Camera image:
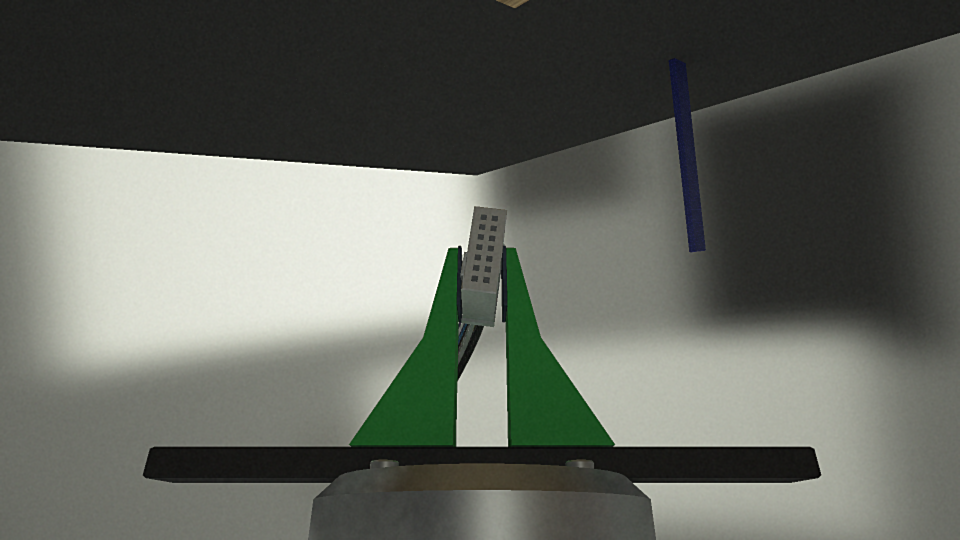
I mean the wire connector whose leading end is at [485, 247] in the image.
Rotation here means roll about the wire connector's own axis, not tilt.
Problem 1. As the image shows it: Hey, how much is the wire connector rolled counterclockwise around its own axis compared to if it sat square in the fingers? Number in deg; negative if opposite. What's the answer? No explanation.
-7
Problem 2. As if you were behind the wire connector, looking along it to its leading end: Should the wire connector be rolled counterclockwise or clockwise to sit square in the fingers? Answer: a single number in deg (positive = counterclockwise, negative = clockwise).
-7
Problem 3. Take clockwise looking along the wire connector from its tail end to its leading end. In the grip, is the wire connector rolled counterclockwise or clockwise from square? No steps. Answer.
Counterclockwise
